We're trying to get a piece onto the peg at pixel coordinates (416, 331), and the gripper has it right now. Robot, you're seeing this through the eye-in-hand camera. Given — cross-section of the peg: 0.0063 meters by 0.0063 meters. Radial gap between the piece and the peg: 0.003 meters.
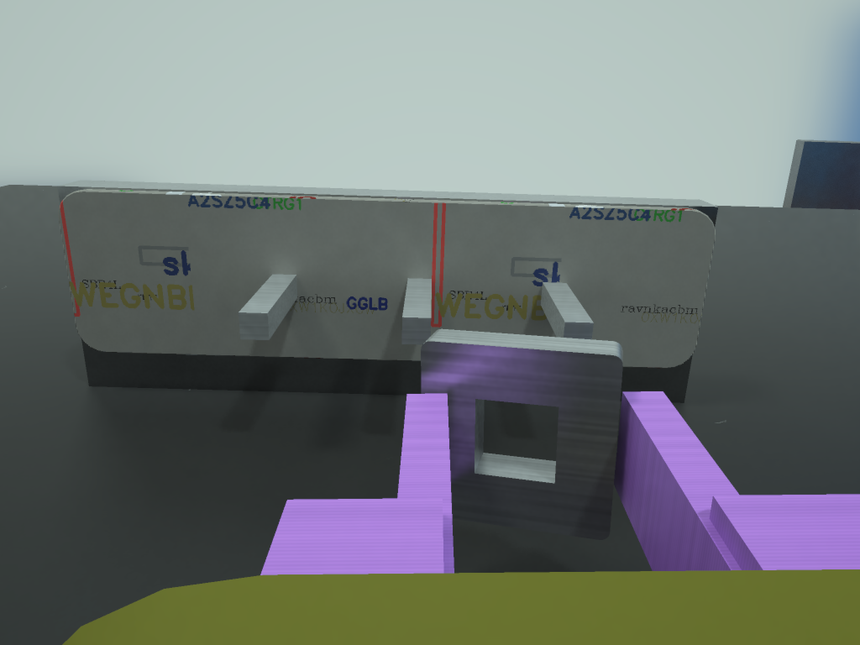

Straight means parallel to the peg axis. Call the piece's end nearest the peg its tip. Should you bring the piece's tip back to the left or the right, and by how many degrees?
The left, 15°

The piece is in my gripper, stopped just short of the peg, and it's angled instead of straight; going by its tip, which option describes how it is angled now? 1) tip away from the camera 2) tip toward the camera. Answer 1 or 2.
1

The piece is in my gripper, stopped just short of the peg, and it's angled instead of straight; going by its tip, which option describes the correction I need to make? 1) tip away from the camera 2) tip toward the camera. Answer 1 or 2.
2

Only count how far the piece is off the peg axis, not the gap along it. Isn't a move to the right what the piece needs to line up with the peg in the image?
No

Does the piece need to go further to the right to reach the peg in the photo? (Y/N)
N

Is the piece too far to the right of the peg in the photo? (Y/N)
Y

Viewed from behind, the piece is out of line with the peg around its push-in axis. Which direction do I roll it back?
Clockwise

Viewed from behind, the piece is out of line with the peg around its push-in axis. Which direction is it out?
Counterclockwise

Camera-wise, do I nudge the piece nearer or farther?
nearer
